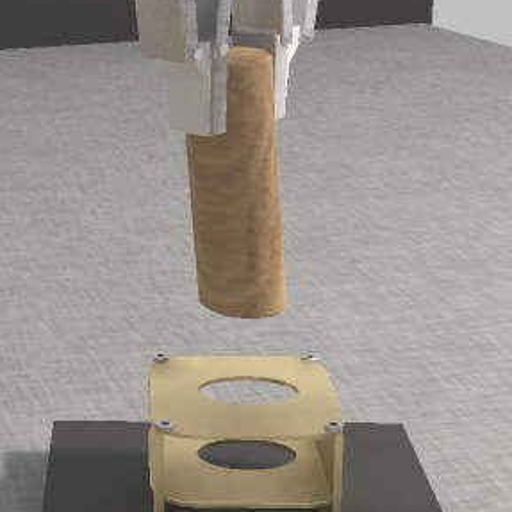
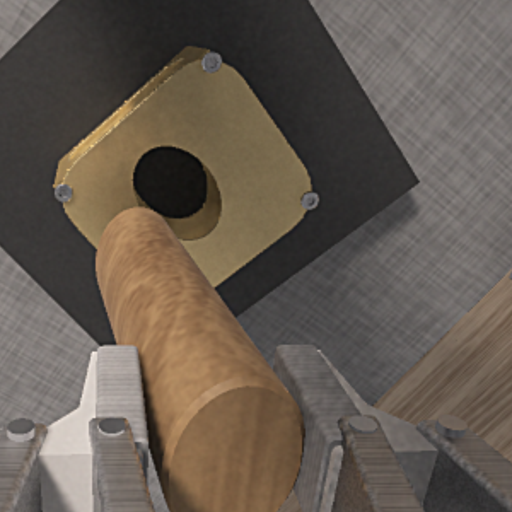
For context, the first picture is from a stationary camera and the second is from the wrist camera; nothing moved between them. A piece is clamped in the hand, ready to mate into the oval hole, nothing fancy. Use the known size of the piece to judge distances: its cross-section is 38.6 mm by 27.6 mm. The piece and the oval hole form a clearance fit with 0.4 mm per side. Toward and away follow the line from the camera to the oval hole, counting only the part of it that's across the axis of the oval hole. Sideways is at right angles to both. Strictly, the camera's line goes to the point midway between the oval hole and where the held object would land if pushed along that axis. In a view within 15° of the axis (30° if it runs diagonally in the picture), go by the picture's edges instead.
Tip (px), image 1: [242, 304]
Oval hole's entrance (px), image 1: [247, 390]
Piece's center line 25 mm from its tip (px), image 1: [238, 247]
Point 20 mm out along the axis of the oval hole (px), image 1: [248, 342]
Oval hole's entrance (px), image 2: [177, 194]
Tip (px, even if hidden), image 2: [135, 262]
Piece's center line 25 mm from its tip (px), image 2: [150, 292]
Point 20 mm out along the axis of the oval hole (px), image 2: [185, 209]
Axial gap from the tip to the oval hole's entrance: 27.8 mm
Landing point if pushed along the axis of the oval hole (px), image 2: [130, 236]
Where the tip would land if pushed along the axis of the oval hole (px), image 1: [241, 367]
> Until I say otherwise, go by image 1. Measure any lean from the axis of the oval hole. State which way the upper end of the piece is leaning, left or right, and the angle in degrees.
Left, 5 degrees
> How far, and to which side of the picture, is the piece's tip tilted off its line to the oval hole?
5° to the right
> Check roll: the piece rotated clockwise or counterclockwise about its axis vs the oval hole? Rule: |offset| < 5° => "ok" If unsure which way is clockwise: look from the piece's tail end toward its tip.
Clockwise
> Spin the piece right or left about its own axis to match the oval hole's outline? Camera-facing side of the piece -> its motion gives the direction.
Right
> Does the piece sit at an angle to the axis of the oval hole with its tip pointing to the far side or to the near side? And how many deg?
4° to the far side
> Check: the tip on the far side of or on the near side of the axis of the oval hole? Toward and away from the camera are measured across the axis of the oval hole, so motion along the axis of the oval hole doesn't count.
Far side
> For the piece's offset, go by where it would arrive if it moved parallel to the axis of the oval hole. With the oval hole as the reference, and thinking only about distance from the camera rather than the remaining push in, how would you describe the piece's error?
Further from the camera than the target
